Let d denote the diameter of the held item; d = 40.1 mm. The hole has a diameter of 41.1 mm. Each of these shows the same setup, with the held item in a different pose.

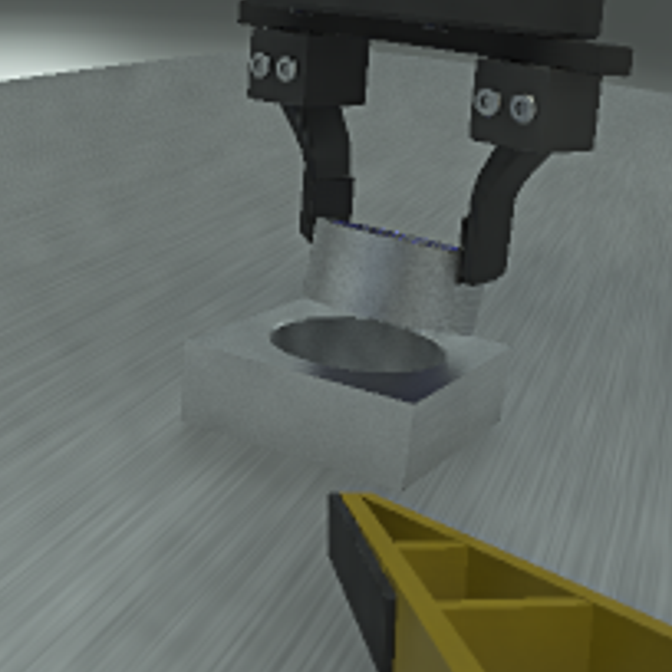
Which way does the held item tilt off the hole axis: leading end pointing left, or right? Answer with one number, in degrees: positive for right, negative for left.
-6.4
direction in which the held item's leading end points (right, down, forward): [-0.19, 0.95, 0.27]

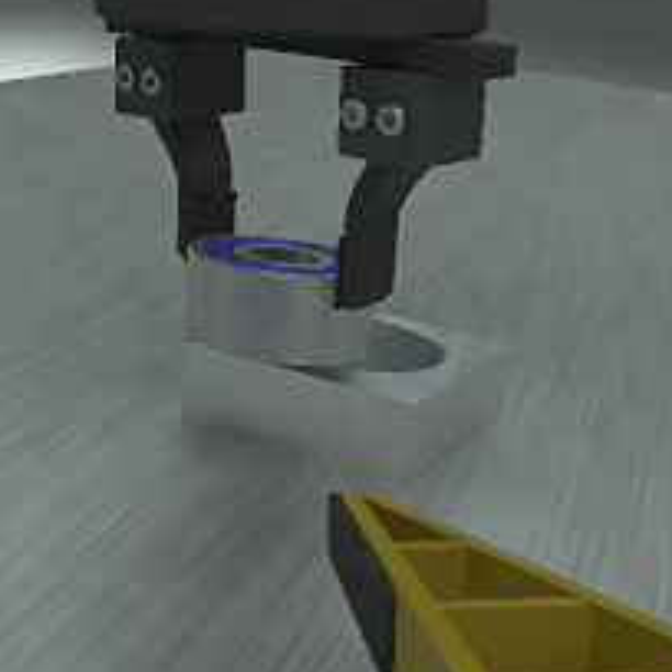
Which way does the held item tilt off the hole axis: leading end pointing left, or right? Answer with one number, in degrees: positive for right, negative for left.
-2.0
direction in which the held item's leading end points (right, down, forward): [-0.08, 0.92, 0.39]

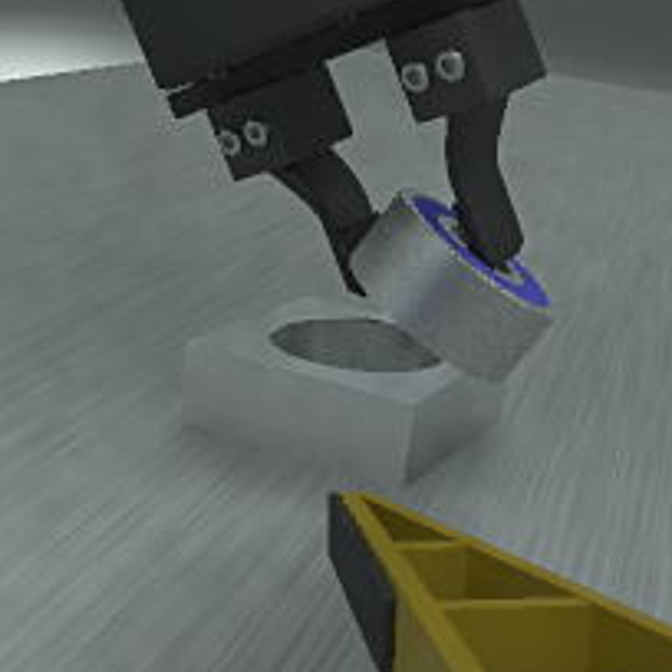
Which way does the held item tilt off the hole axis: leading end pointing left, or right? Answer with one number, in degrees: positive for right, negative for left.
-30.4
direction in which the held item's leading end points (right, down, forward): [-0.52, 0.70, 0.48]

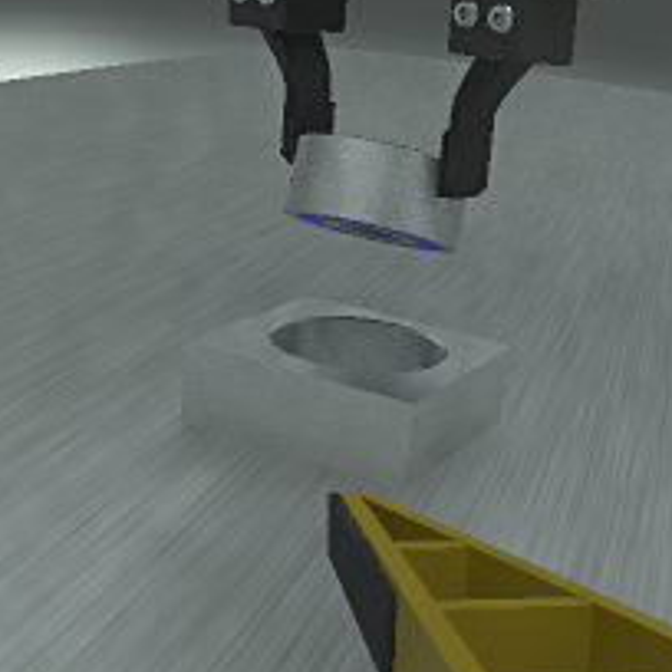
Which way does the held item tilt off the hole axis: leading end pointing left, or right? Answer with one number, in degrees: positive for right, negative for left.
-6.8
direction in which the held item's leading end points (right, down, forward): [-0.21, 0.97, 0.14]

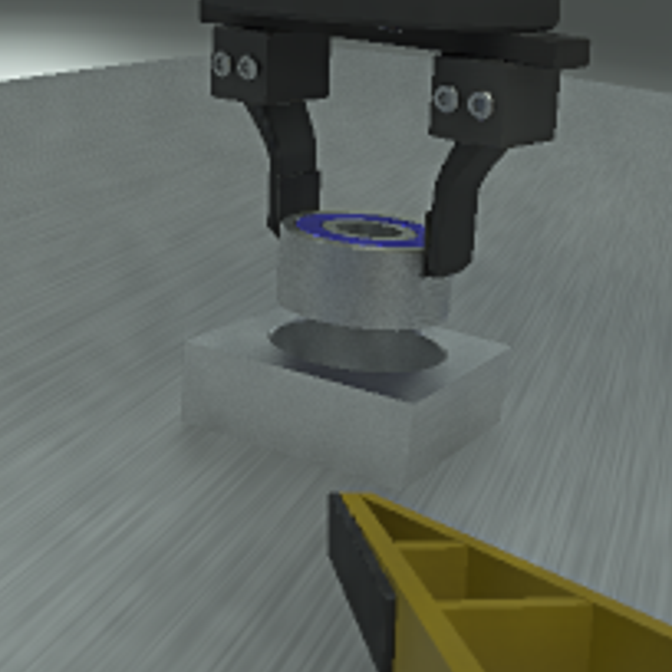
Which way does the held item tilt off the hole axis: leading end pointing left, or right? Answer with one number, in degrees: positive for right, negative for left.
+0.1
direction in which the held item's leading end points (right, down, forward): [-0.04, 0.91, 0.41]

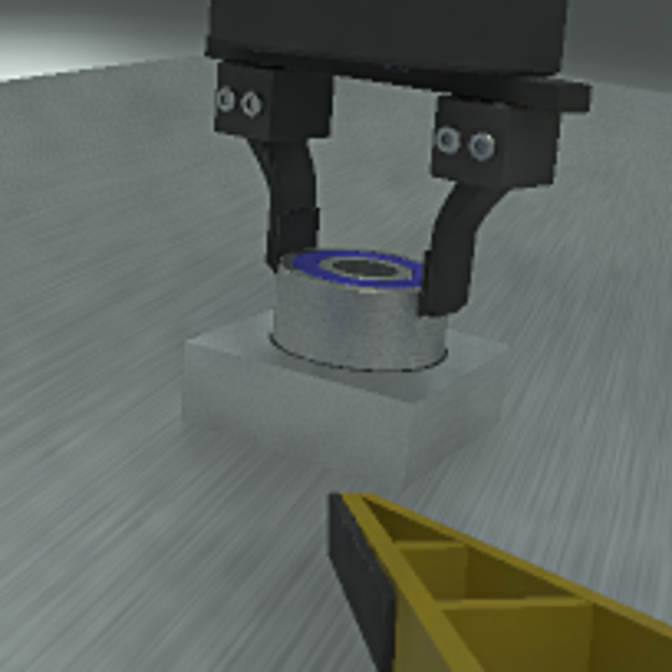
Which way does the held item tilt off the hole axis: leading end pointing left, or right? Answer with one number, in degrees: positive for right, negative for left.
0.0
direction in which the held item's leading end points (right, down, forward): [-0.05, 0.91, 0.41]
